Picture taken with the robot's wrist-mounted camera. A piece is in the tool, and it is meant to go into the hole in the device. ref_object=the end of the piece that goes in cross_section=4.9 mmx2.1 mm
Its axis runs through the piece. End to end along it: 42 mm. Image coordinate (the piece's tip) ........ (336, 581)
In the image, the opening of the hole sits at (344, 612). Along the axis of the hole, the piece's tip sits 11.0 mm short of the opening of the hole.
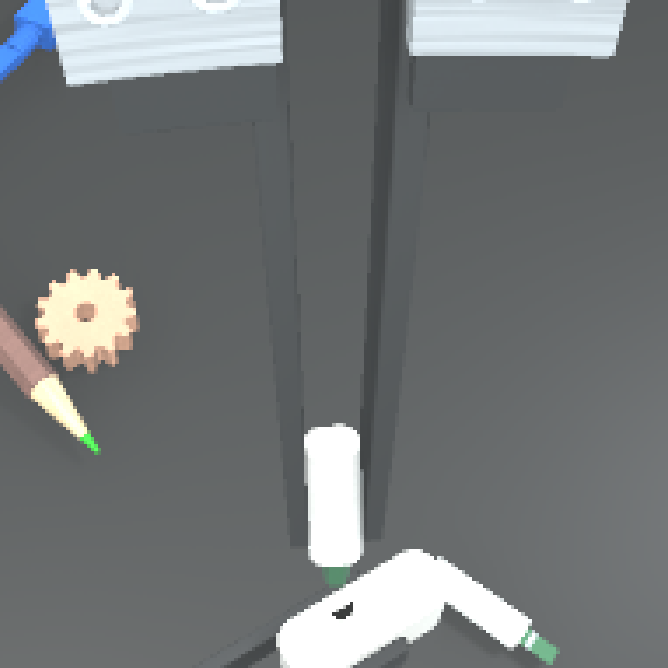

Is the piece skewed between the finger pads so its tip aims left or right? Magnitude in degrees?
Right, 1°

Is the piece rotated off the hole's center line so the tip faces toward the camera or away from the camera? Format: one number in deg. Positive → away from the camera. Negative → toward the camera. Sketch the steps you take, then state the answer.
If it were straight, the piece would be seen about 20° from end-on
It's seen about 30° from end-on
Its tail end leans 30 - 20 = 10° away from the camera, so its tip points toward the camera
Final answer: -10

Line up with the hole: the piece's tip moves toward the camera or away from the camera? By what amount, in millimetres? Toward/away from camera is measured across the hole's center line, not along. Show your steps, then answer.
Tip at (336, 581), hole at (344, 612)
Gap along the axis ≈ 11.0 mm
Pushed straight in, it lands at (335, 600)
Its miss has a component of 11.4 px away from the camera
Scale that way ≈ 4.75 px/mm
Offset = 11.4 / 4.75 = 2.4 mm
Final answer: Toward, 2.4 mm

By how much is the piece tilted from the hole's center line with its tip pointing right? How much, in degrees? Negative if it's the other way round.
3

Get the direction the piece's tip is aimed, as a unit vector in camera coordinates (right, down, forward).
[0.04, 0.56, 0.83]

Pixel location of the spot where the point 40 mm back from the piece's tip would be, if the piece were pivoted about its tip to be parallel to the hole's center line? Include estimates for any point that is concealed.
(342, 487)
